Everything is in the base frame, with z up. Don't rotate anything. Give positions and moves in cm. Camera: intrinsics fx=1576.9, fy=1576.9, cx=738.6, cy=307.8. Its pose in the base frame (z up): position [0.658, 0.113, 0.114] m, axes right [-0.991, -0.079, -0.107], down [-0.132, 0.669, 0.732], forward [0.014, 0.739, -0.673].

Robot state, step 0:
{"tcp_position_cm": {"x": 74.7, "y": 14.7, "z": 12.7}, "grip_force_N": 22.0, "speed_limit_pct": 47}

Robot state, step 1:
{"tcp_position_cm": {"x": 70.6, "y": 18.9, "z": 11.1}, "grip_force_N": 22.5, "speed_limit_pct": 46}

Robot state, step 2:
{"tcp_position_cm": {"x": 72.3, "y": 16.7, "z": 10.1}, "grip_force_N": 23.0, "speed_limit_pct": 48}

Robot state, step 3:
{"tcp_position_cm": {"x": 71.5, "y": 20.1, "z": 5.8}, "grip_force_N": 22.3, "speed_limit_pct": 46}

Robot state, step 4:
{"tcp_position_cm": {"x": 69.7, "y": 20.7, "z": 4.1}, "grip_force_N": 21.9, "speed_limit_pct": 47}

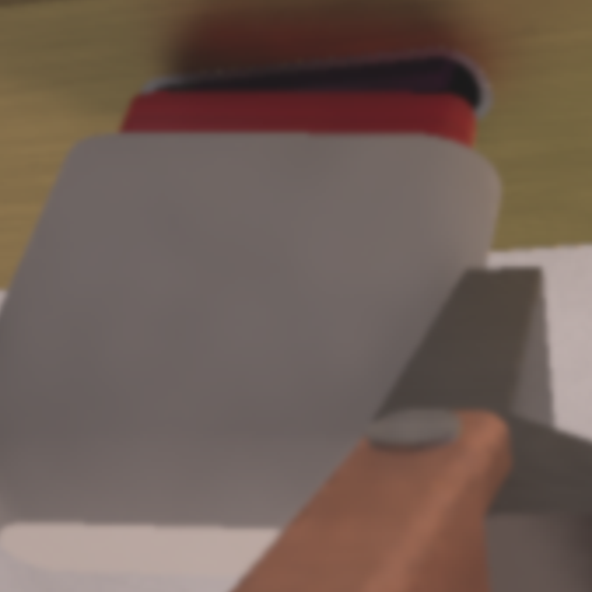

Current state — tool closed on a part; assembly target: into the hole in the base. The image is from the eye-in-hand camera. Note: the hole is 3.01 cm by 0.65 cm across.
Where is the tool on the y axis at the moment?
20.7 cm
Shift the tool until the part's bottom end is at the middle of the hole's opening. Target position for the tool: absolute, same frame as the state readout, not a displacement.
{"x": 69.7, "y": 20.7, "z": 3.9}
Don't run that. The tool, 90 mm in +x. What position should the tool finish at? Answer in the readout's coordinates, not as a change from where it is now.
{"x": 78.7, "y": 20.7, "z": 4.1}
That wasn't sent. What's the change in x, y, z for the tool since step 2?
{"x": -2.6, "y": 4.0, "z": -6.0}
